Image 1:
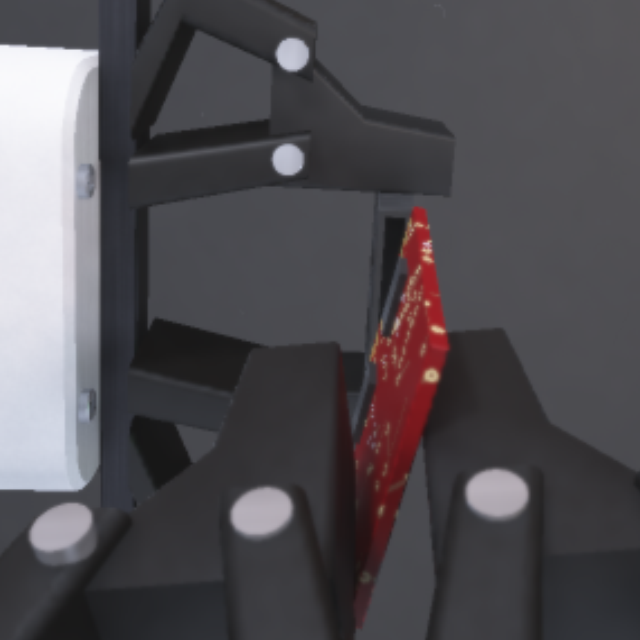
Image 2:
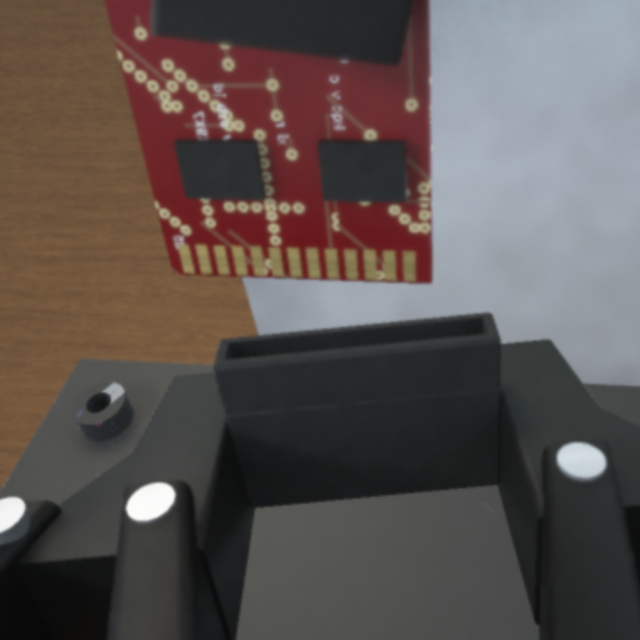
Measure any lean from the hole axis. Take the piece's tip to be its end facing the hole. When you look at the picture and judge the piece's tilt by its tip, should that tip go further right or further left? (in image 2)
The tip should go further right.
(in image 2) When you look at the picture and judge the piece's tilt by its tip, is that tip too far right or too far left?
The tip is too far left.
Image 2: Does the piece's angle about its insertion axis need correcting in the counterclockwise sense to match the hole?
Yes.
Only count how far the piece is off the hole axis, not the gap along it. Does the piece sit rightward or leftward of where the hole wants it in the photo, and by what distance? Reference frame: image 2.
Leftward, 5 mm
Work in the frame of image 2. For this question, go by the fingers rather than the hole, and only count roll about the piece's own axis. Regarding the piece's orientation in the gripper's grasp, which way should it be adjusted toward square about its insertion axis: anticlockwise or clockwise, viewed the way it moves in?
Anticlockwise
